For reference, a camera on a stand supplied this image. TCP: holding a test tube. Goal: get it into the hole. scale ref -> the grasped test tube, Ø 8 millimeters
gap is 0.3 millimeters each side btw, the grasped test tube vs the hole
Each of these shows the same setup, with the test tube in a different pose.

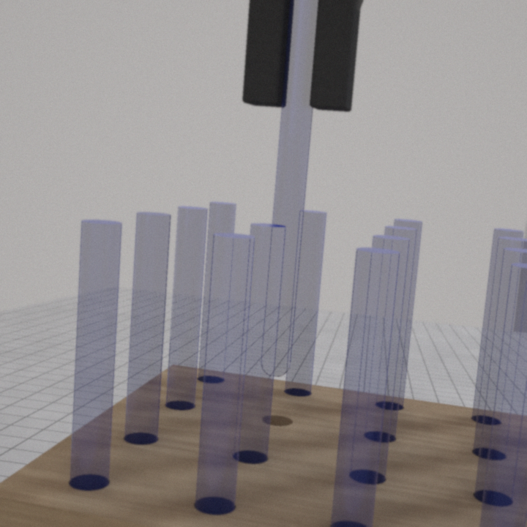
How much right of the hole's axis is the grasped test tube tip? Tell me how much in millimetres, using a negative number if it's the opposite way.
-2

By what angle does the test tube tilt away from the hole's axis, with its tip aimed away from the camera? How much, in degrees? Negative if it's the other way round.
2

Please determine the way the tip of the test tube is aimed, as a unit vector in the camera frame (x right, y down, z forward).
[-0.08, 0.98, 0.18]

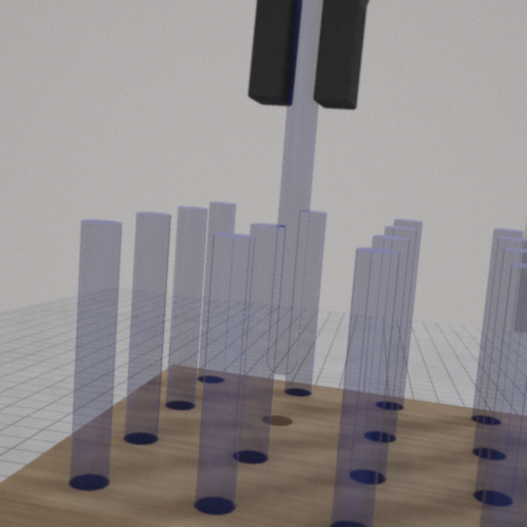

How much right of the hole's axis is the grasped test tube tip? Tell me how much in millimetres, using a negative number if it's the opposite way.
0

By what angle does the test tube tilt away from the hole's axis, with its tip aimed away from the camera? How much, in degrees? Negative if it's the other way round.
0

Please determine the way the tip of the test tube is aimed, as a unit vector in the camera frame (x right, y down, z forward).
[-0.08, 0.99, 0.14]

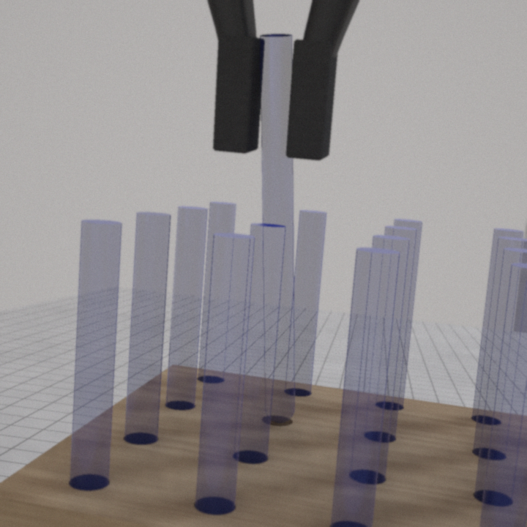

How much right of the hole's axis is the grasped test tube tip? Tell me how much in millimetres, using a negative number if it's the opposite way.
1

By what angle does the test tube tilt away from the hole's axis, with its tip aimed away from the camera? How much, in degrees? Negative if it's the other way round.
2

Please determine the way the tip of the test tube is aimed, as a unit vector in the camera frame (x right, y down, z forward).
[0.01, 0.98, 0.18]

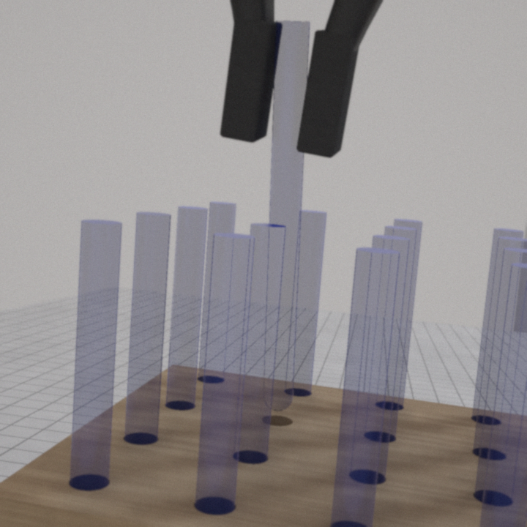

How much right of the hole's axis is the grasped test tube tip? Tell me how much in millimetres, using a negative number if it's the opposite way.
0

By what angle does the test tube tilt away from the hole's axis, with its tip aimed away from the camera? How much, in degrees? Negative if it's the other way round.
9

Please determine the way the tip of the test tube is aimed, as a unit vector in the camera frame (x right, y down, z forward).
[-0.03, 0.96, 0.28]

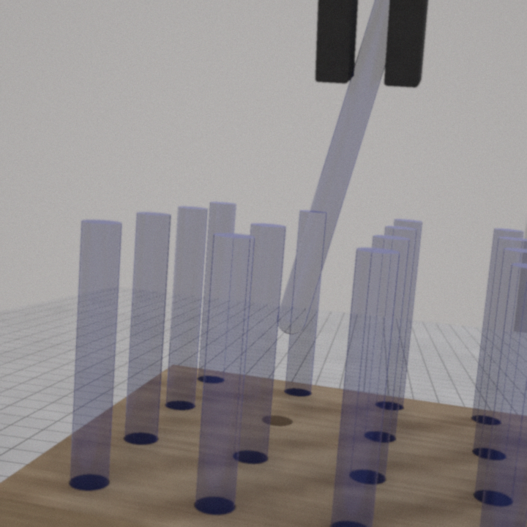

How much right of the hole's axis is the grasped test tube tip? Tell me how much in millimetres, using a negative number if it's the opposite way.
1

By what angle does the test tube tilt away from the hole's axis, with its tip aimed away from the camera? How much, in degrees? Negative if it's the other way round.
-8

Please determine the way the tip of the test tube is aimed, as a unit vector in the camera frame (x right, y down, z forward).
[-0.29, 0.96, 0.01]

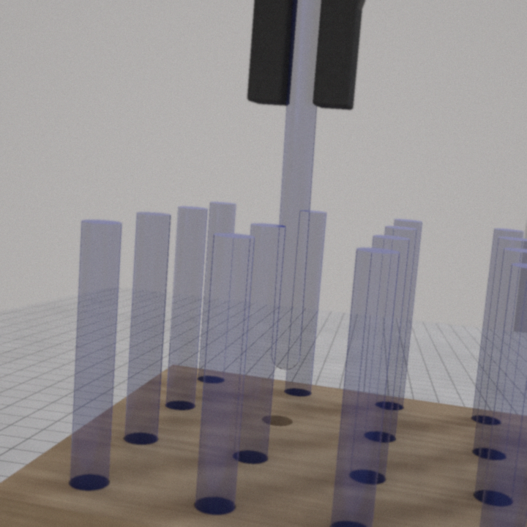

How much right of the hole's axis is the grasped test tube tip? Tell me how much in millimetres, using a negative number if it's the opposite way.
1

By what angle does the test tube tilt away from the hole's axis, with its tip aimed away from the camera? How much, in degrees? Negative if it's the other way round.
2

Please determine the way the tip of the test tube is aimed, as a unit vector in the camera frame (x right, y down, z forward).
[-0.06, 0.98, 0.17]

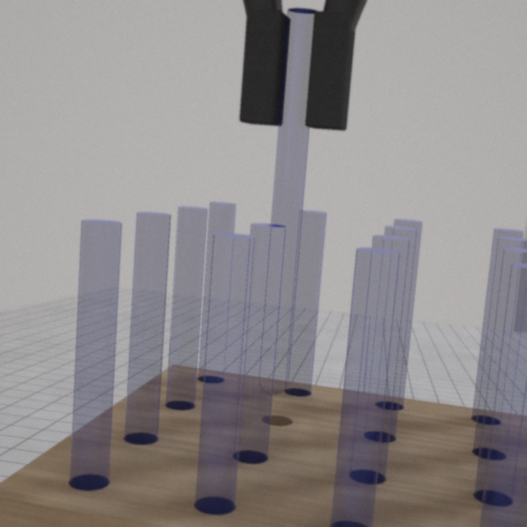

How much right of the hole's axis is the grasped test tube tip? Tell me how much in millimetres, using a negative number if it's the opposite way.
-2

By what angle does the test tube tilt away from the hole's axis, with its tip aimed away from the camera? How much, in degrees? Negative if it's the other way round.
0

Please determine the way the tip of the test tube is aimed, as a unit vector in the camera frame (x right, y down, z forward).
[-0.08, 0.99, 0.14]
